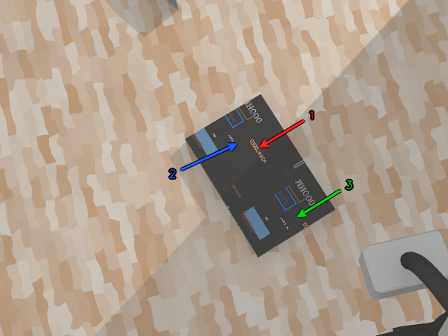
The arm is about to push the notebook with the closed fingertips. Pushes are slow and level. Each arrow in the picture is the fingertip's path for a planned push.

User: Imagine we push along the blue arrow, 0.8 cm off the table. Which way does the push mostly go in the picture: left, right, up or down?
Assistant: right

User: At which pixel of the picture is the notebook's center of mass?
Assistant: (259, 174)

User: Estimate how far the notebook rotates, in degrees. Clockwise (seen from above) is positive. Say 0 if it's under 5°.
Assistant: 23
